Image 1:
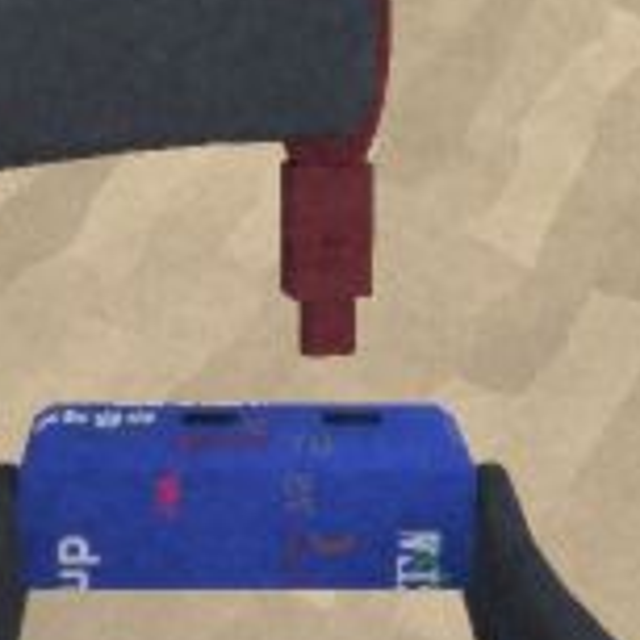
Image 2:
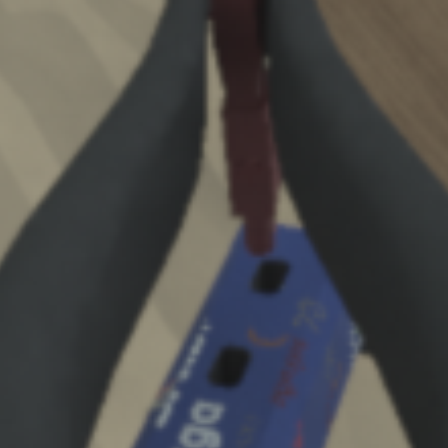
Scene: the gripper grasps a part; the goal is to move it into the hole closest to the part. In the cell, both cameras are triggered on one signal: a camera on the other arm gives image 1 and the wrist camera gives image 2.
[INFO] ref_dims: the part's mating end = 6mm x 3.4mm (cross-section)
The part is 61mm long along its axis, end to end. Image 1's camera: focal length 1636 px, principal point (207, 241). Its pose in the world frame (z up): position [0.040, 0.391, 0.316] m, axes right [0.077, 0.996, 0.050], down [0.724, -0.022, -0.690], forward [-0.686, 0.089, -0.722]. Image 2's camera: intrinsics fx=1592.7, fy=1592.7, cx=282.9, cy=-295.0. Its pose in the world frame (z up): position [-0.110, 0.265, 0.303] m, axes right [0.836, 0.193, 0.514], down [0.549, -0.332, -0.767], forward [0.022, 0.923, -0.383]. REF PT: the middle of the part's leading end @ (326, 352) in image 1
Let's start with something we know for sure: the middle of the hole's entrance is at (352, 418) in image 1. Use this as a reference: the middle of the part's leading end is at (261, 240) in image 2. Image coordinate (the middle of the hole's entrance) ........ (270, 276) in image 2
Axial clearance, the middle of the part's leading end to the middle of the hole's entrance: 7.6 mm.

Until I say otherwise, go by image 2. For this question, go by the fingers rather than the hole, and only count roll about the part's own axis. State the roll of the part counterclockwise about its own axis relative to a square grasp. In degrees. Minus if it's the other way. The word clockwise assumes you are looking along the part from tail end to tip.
-7

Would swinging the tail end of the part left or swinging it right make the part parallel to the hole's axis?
right

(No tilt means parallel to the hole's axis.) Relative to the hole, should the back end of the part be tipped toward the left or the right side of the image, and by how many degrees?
Toward the right side, 3 degrees

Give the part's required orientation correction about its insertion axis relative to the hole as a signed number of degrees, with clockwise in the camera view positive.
12°

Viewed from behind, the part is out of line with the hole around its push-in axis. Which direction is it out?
Counterclockwise

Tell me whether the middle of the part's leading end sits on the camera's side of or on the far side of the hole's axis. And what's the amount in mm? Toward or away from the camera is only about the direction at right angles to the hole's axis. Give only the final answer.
2.8 mm to the camera's side

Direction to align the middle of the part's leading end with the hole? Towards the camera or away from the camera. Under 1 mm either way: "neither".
away

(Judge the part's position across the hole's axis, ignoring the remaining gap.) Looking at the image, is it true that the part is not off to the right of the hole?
Yes

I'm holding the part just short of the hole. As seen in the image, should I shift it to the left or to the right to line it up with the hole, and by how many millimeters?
To the right, 0.9 mm
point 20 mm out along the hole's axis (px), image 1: (356, 243)
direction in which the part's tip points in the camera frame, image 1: [0.01, 0.98, 0.19]
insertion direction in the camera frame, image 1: [0.00, 0.97, 0.24]
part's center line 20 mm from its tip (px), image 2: (248, 97)
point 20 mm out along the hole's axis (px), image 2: (266, 138)
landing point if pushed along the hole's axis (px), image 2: (262, 291)
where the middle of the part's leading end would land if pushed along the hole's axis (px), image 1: (325, 418)
